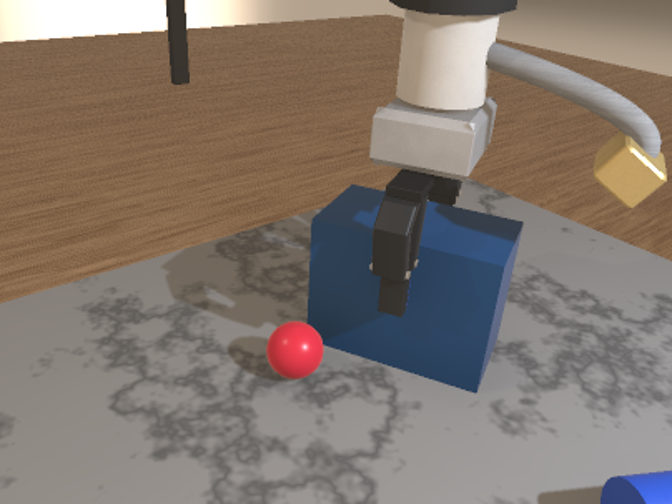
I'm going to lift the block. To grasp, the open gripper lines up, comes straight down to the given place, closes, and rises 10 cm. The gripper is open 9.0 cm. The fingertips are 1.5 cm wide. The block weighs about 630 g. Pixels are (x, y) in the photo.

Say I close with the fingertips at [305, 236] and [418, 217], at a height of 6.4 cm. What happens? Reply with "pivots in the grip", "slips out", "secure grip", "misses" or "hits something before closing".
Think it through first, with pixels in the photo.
Way in: clear.
The fingers overlap it by 2.7 cm from their tips.
They meet a corner or a slope.
That's too steep for friction to hold.
Answer: slips out
